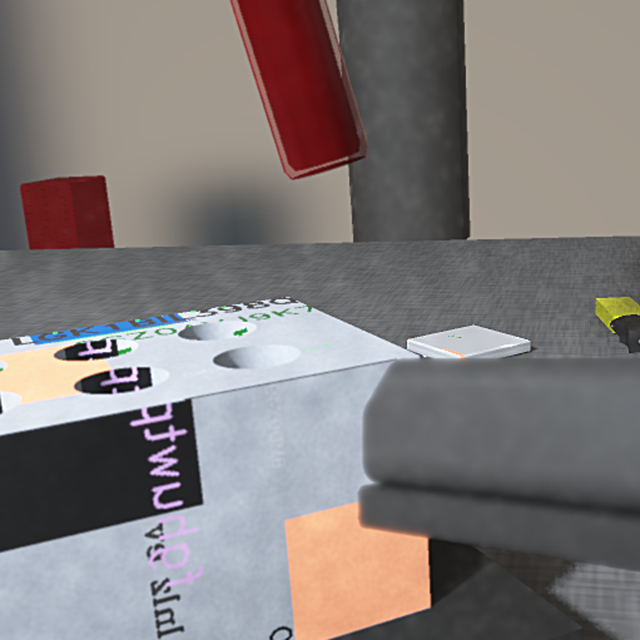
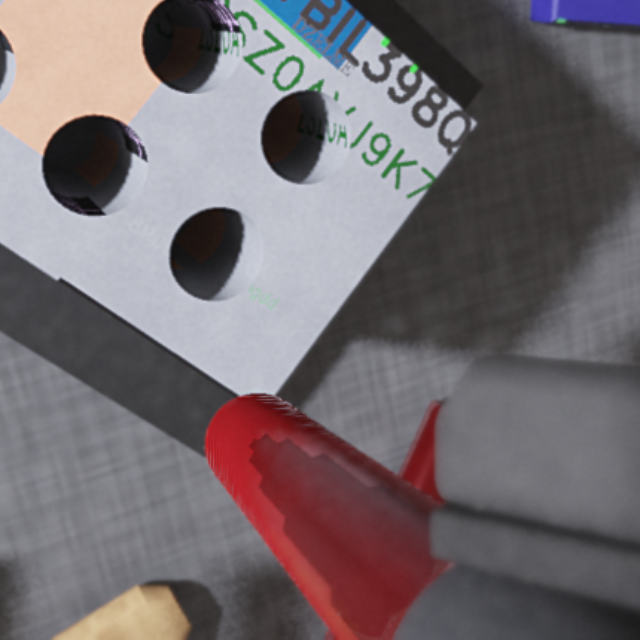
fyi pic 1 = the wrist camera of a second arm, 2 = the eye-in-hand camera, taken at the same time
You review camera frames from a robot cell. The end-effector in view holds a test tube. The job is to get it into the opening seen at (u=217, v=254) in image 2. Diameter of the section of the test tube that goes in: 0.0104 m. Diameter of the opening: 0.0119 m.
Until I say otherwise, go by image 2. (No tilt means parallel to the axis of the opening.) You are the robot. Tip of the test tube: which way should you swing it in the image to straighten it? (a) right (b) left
b

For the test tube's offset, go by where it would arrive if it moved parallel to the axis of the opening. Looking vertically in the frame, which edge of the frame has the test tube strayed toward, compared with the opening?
The bottom edge

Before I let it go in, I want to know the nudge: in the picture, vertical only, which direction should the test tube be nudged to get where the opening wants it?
Up

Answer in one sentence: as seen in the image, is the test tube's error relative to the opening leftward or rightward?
Its error is leftward.

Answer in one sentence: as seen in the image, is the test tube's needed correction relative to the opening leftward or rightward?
Its needed correction is rightward.

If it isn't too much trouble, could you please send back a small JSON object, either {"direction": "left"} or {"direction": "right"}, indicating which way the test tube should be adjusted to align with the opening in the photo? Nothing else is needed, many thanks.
{"direction": "right"}

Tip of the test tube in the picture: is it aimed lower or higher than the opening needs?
lower
